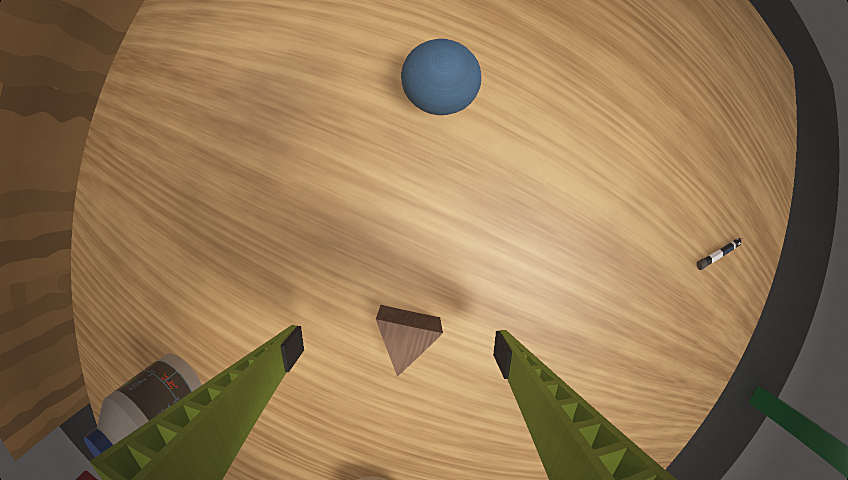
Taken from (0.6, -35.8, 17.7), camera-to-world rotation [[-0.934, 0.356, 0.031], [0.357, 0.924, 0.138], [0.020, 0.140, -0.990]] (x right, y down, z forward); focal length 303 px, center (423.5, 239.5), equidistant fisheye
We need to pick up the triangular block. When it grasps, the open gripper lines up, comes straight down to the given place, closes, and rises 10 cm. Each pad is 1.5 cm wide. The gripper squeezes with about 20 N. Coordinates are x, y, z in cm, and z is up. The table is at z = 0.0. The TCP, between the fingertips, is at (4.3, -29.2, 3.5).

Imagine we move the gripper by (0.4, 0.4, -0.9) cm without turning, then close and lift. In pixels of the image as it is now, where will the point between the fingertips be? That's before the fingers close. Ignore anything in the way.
(393, 345)

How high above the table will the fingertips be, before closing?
2.6 cm

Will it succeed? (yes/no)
no

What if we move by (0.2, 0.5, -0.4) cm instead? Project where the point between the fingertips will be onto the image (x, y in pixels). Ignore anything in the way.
(398, 349)
